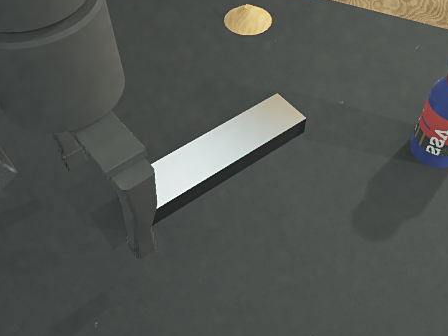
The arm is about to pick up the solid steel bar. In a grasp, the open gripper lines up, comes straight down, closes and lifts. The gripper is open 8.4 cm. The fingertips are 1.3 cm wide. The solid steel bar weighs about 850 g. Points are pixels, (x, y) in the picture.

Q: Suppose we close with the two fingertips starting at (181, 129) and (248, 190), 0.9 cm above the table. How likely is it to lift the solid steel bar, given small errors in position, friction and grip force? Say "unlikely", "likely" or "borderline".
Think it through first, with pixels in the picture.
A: Way in: clear.
The fingers overlap it by 0.9 cm from their tips.
Width at the pads: 3.8 cm
Once gripped, the pads press on it about 5° from head-on.
Weight: about 850 g
Center of mass: (215, 157), 0.2 cm horizontally from the middle of where it's gripped
The pads can hold that.
Answer: likely
